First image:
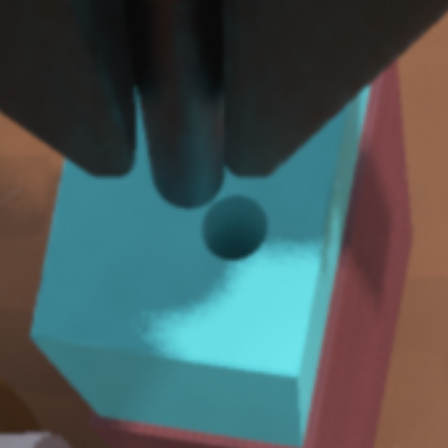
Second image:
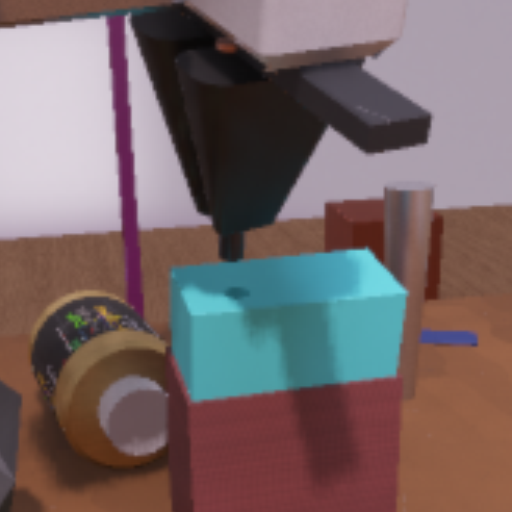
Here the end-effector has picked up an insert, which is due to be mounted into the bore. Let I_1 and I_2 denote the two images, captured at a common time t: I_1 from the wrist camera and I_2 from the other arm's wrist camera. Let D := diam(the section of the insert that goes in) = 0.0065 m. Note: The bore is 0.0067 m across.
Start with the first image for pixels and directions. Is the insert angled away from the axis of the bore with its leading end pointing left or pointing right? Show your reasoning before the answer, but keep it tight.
Leading end at [188, 172]
10 mm back along its center line: [180, 91]
If it were straight, that would be at [166, 87]
The difference has a component of 13.6 px right
At about 13.35 px/mm, that's 13.6 / 13.35 = 1.0 mm
Its back end leans asin(1.0 / 10) = 6° that way, so its leading end points left
So: Left

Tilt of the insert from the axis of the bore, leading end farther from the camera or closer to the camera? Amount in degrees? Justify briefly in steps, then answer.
If it were straight, the insert would be seen about 34° from end-on
It's seen about 32° from end-on
Its back end leans 34 - 32 = 2° closer to the camera, so its leading end points farther from the camera
So: 2 degrees farther
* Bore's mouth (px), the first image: [234, 228]
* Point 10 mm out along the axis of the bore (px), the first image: [222, 163]
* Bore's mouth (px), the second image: [236, 293]
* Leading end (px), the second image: [231, 255]
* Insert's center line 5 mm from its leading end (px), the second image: [231, 238]
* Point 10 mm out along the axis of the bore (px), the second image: [237, 257]
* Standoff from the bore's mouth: 9.4 mm
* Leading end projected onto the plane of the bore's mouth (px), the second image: [230, 288]
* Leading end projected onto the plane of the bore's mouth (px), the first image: [203, 231]

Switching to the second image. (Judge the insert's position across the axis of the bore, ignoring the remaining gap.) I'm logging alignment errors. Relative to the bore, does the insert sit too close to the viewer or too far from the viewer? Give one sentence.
It sits too far from the viewer.

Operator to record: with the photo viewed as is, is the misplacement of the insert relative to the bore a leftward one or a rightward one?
Leftward

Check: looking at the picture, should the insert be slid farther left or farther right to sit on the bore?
Farther right
